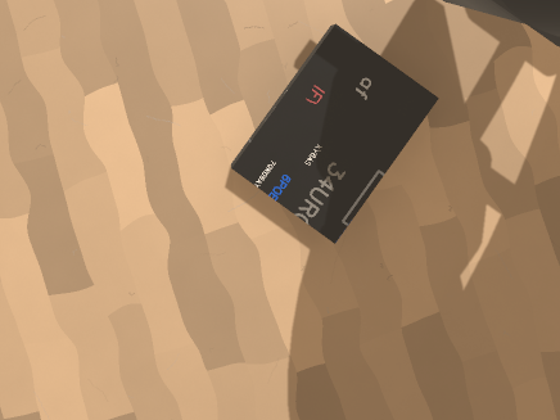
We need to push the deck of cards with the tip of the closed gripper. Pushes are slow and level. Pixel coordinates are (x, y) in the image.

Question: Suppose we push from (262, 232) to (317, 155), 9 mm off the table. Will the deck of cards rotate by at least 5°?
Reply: No

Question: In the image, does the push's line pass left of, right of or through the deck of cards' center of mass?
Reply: Through it

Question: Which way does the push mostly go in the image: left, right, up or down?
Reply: up
